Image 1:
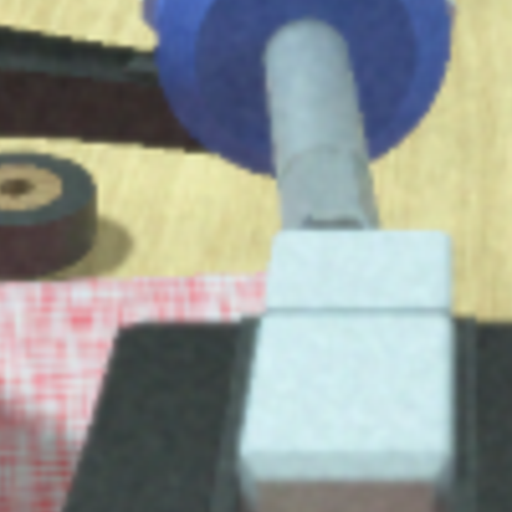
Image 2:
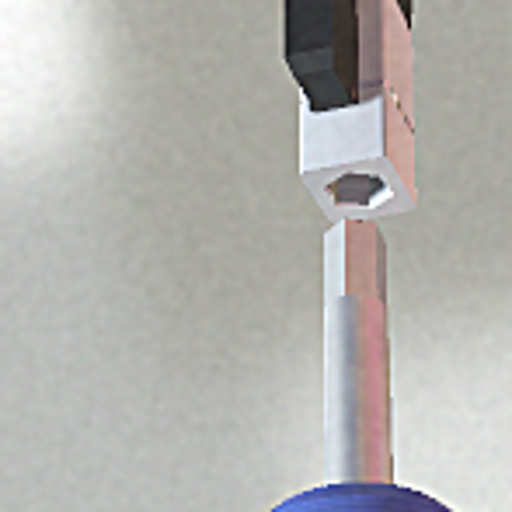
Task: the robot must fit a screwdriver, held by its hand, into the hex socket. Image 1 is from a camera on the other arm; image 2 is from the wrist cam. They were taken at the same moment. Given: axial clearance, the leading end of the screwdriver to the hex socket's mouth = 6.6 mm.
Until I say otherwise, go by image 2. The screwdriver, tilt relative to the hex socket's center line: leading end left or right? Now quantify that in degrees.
0°

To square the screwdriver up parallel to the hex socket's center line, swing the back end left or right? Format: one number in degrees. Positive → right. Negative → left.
0

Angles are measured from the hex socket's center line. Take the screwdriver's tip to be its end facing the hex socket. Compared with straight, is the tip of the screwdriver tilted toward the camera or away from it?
The tip is tilted 7° away from the camera.

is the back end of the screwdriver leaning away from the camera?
no

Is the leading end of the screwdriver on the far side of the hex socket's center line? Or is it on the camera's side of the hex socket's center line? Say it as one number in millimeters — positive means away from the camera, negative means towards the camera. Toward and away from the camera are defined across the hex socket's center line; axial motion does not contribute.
-2

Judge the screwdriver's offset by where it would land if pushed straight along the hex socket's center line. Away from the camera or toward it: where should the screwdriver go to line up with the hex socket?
Away from it
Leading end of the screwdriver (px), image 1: (335, 253)
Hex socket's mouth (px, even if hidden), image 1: (363, 303)
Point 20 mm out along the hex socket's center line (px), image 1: (374, 155)
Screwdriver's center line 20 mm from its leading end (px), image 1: (317, 130)
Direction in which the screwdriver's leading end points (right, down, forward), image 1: [0.12, 0.28, -0.95]
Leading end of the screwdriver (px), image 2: (354, 234)
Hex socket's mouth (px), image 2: (358, 191)
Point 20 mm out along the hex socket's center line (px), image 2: (360, 359)
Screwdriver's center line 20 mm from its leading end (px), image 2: (357, 397)
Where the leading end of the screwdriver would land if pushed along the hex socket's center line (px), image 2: (354, 180)
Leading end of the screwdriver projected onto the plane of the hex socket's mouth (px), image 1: (330, 306)
